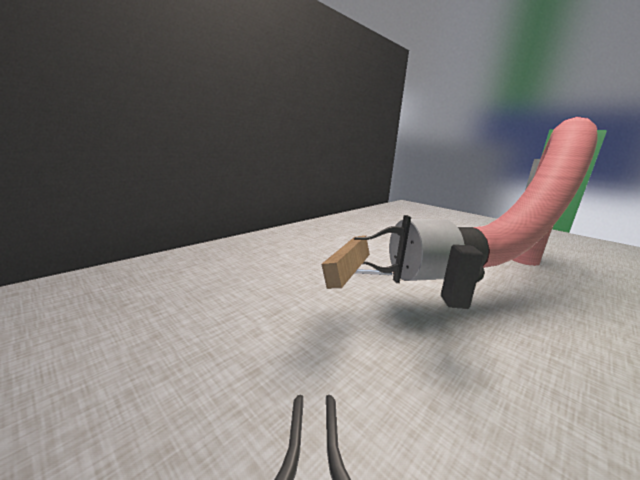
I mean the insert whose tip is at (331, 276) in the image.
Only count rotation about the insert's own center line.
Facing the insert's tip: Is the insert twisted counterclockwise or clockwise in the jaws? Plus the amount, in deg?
counterclockwise, 18 deg
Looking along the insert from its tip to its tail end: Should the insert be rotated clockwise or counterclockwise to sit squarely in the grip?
clockwise
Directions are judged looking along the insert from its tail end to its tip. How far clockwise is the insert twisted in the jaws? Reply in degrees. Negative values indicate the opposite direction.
18
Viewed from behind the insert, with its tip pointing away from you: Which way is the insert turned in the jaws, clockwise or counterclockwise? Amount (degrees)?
clockwise, 18 deg
